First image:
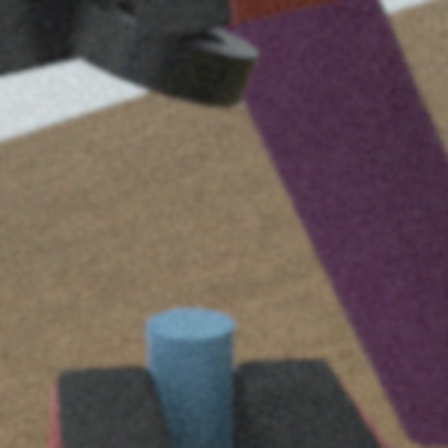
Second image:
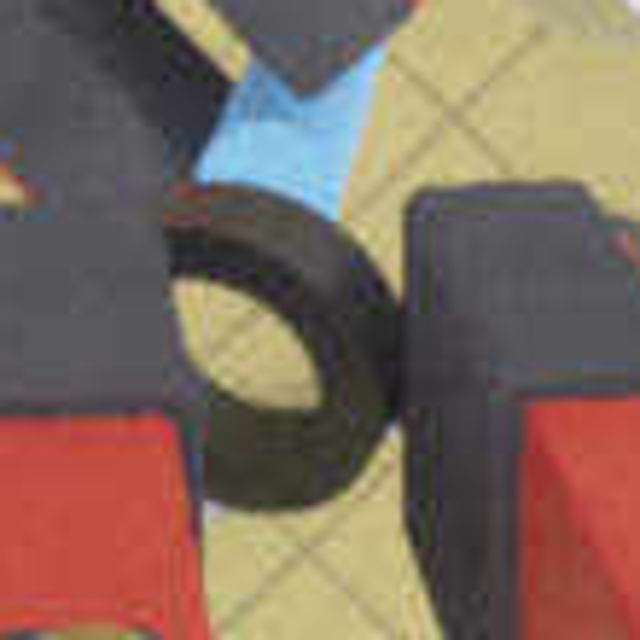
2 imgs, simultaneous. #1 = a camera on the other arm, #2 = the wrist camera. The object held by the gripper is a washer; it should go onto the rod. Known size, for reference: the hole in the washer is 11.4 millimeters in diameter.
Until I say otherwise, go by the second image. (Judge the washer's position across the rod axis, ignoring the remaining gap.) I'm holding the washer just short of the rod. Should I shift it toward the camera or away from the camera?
I should shift it away from the camera.
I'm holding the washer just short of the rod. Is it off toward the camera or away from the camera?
It's off toward the camera.
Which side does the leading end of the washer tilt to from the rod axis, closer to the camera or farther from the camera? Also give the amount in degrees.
closer, 16.8°
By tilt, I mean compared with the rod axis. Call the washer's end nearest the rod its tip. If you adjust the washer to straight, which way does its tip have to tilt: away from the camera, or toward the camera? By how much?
Away from the camera, 16.8 degrees
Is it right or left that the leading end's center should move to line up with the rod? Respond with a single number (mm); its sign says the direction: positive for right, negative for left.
-2
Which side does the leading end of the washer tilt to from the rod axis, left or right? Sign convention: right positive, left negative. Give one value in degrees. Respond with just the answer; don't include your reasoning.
+11.9
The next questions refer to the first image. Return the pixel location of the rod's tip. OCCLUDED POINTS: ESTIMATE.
(190, 323)
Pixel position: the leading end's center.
(152, 74)
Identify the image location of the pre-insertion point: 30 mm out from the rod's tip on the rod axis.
(187, 37)
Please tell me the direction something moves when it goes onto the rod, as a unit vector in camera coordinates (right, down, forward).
[0.04, 0.96, 0.29]
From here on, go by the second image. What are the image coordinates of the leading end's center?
(260, 320)
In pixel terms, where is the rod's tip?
(267, 188)
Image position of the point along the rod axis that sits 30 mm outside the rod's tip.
(198, 376)
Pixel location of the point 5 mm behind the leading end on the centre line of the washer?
(222, 370)
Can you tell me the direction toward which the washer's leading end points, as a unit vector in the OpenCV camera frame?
[0.51, -0.43, 0.75]
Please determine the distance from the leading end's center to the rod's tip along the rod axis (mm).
26 mm
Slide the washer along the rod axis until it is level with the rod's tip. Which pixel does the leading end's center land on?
(312, 162)
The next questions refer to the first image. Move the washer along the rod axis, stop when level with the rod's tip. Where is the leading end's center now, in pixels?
(156, 323)
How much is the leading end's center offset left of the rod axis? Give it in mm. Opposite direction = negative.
+3
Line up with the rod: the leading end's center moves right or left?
right
